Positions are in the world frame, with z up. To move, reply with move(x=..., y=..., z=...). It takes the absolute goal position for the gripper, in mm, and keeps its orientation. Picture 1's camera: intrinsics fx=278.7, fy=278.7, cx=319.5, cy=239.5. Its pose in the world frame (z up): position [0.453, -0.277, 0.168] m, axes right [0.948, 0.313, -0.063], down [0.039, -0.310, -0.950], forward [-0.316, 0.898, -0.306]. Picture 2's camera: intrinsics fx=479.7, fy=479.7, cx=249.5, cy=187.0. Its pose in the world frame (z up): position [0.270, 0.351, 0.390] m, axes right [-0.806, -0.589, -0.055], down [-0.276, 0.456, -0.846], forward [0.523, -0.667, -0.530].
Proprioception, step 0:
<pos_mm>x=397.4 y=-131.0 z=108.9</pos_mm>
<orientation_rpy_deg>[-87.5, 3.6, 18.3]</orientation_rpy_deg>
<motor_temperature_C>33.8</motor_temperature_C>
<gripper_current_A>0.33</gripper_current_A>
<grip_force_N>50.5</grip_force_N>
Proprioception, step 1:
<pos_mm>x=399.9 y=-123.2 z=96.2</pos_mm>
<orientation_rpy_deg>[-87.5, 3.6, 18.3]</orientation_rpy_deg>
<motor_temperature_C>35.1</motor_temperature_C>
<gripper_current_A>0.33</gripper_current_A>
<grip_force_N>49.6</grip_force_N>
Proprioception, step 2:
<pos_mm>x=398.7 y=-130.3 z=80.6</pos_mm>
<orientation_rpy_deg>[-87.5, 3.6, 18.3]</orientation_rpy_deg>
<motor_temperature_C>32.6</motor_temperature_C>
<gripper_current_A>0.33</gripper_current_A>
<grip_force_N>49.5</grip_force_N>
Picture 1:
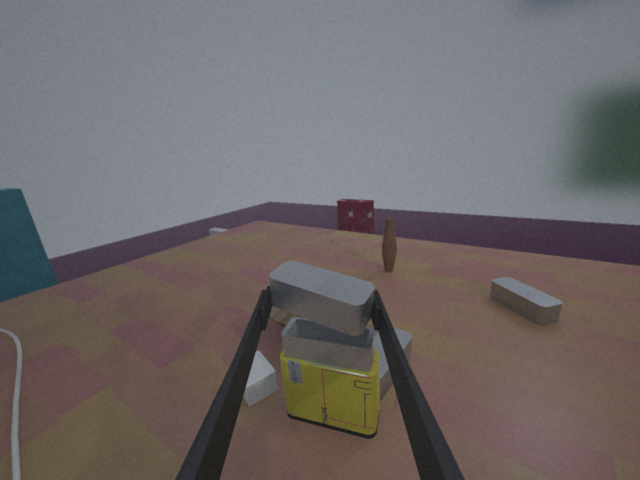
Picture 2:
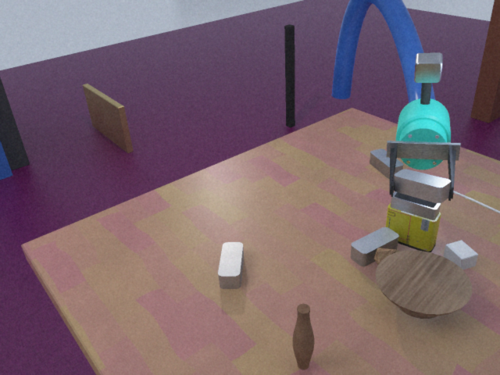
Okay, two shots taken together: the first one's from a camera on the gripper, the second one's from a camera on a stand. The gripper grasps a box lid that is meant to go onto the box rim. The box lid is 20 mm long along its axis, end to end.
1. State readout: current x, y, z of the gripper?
x=398.7 y=-130.3 z=80.6

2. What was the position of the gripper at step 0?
x=397.4 y=-131.0 z=108.9

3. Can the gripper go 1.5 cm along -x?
move(x=383.7, y=-130.3, z=80.6)
